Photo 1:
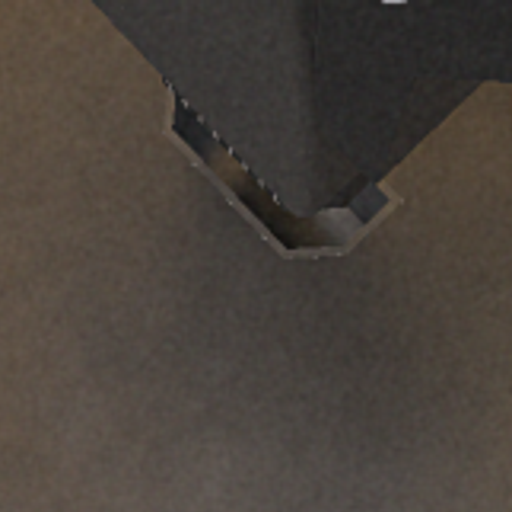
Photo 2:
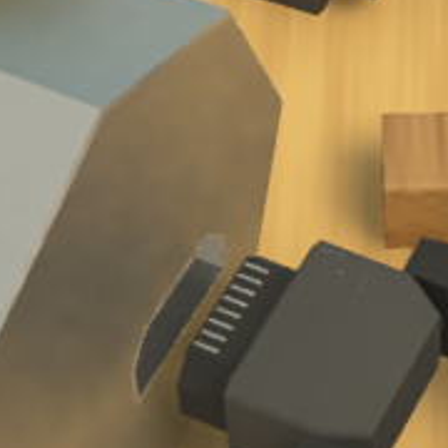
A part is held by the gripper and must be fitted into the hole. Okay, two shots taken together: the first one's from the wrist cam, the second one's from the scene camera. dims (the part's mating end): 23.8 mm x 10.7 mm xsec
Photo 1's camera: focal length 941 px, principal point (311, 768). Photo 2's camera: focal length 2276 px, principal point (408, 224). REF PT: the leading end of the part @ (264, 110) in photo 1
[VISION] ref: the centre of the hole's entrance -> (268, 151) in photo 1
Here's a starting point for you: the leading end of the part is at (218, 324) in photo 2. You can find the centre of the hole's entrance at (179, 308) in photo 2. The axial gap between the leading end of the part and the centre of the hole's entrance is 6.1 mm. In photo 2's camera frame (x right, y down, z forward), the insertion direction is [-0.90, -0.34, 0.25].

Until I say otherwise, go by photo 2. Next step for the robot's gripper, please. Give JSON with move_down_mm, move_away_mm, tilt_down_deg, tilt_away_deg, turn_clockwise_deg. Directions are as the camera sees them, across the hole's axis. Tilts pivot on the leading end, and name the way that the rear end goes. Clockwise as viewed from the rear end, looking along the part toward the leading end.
{"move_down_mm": 0.1, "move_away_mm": 0.1, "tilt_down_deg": 0, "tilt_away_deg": 0, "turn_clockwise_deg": 0}
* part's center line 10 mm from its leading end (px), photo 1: (259, 26)
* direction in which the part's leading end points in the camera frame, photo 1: [0.00, 0.00, 1.00]
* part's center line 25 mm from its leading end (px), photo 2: (386, 391)
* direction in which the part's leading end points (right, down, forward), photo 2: [-0.90, -0.34, 0.25]
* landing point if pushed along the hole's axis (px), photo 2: (179, 308)
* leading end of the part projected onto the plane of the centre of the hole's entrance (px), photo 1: (267, 152)
